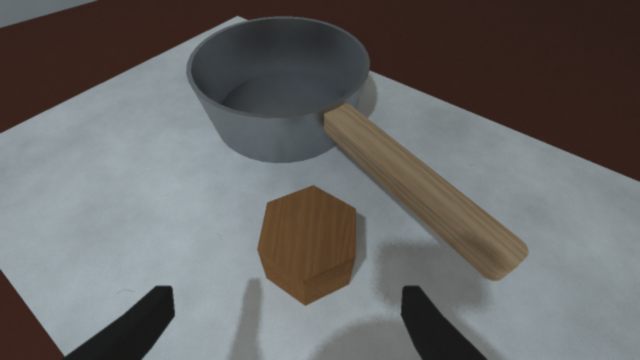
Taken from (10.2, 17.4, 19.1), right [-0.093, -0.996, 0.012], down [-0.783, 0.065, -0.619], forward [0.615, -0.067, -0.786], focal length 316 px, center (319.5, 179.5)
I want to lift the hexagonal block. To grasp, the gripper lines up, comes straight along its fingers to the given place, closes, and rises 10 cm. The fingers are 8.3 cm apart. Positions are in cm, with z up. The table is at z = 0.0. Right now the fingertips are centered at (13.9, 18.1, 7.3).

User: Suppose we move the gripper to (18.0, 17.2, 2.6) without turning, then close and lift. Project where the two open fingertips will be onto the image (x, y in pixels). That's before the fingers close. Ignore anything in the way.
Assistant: (232, 252) and (379, 252)

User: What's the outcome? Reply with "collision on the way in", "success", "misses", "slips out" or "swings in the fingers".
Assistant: success

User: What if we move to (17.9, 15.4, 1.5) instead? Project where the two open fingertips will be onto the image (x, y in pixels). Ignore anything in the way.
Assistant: (267, 260) and (407, 260)

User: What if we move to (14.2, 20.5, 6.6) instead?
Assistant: (115, 307) and (334, 307)
